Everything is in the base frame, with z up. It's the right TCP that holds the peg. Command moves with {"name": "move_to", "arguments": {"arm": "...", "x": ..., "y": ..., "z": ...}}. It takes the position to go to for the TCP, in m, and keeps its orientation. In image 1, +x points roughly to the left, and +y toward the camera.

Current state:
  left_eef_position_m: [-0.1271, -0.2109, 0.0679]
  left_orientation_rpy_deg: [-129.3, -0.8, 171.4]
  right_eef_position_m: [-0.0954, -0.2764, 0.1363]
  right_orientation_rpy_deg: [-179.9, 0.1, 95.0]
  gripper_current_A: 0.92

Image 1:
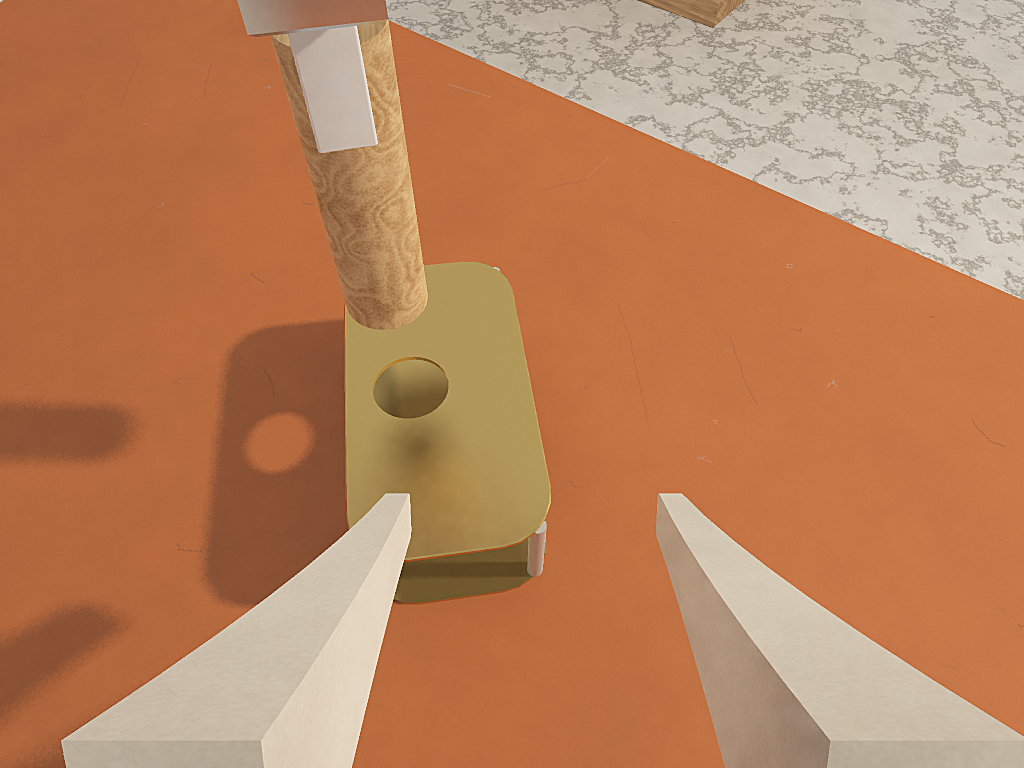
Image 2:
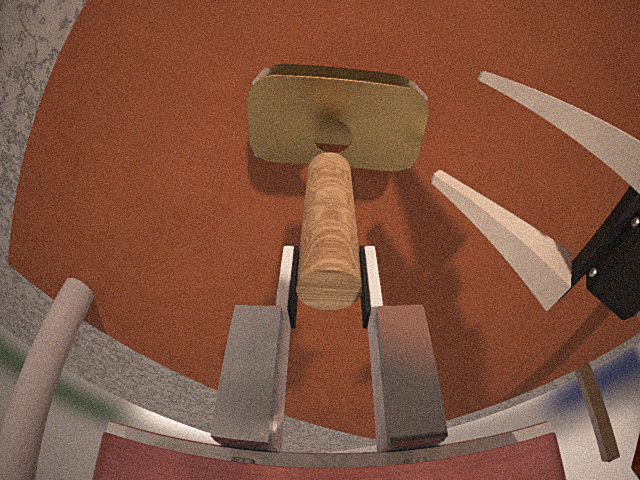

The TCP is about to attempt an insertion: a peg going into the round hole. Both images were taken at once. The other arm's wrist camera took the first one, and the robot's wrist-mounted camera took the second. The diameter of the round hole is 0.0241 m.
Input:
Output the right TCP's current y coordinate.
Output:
-0.2764 m
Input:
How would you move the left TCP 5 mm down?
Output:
{"name": "move_to", "arguments": {"arm": "left", "x": -0.1271, "y": -0.2109, "z": 0.0629}}
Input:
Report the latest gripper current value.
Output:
0.92 A
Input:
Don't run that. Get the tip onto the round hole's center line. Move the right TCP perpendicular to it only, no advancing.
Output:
{"name": "move_to", "arguments": {"arm": "right", "x": -0.0973, "y": -0.2742, "z": 0.1363}}
